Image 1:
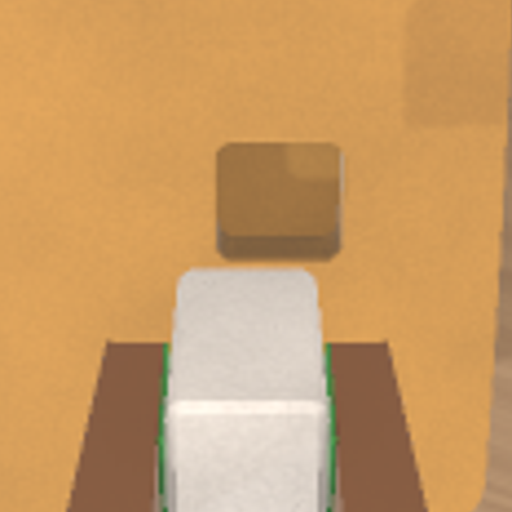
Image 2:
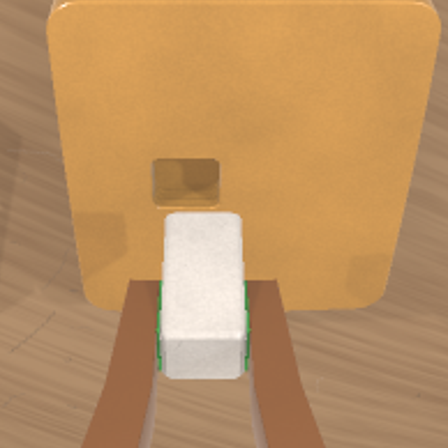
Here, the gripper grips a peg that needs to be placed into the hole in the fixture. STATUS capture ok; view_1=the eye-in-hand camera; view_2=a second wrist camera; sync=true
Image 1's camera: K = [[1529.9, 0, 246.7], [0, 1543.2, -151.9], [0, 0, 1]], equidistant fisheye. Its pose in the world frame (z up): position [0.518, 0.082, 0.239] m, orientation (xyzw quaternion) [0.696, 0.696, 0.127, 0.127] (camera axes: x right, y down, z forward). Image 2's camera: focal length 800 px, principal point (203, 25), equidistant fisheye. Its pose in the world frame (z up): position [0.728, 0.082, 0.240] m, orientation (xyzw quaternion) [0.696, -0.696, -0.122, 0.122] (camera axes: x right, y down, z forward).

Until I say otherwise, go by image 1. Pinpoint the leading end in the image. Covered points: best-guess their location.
(247, 327)
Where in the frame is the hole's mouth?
(279, 202)
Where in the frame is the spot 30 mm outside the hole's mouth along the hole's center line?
(284, 304)
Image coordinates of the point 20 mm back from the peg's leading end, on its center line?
(247, 412)
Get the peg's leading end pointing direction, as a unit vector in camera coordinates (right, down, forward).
[0.00, -0.15, 0.99]
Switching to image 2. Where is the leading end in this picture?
(203, 235)
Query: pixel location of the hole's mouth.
(186, 184)
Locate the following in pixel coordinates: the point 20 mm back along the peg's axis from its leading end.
(203, 308)
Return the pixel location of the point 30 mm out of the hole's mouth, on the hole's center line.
(183, 279)
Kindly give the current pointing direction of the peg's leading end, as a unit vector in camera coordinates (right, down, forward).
[0.00, -0.53, 0.85]
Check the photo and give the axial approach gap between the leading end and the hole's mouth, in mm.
23
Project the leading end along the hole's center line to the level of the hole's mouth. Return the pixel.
(203, 164)
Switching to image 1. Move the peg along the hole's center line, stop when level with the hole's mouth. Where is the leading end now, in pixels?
(247, 249)
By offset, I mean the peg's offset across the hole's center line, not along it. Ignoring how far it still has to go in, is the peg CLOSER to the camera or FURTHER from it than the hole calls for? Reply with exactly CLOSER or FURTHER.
FURTHER
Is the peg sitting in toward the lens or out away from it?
out
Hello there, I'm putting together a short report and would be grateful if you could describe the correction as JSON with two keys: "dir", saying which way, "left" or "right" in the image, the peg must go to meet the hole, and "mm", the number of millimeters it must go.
{"dir": "right", "mm": 4}
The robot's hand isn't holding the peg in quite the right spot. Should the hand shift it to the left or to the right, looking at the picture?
It should shift it to the right.
